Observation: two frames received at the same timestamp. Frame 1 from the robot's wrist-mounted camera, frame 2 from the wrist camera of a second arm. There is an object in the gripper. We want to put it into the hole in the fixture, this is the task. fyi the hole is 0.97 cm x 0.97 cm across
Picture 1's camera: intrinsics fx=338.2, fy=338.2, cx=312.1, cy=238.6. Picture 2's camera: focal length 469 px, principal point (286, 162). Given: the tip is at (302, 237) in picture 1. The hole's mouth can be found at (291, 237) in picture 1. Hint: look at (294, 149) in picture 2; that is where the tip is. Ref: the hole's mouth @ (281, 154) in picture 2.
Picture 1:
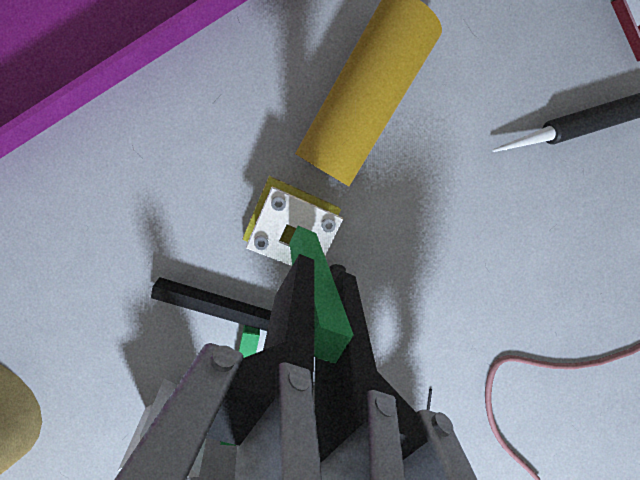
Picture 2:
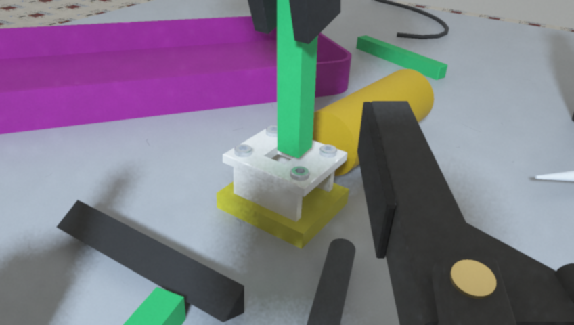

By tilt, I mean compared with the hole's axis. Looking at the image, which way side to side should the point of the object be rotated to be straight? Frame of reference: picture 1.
Left
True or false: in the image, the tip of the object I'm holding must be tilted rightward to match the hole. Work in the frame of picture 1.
False
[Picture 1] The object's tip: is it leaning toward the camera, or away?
toward
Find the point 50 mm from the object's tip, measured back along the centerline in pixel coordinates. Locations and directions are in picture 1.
(314, 288)
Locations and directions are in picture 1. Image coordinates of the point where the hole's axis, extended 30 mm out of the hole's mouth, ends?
(297, 258)
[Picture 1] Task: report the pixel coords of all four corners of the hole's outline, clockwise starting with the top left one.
(286, 223), (305, 231), (296, 249), (278, 242)
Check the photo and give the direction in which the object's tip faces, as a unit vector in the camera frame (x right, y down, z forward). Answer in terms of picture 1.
[-0.11, -0.34, 0.94]
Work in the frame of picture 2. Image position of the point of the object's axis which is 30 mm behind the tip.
(296, 75)
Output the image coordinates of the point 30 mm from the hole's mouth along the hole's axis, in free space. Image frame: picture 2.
(284, 79)
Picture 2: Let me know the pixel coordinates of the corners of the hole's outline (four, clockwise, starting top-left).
(263, 155), (278, 145), (298, 153), (284, 164)
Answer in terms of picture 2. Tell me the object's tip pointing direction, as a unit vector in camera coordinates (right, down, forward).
[-0.01, 0.82, 0.57]
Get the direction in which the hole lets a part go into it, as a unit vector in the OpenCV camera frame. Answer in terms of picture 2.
[-0.05, 0.85, 0.52]
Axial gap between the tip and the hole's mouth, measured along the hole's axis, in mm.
3 mm
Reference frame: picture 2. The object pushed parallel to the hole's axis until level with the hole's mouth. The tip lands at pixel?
(294, 155)
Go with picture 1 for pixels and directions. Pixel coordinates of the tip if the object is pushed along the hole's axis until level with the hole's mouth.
(302, 236)
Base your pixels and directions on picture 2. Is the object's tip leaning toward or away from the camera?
It's leaning away from the camera.
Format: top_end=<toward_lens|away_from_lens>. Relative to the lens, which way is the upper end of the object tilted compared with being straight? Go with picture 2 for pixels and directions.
top_end=toward_lens
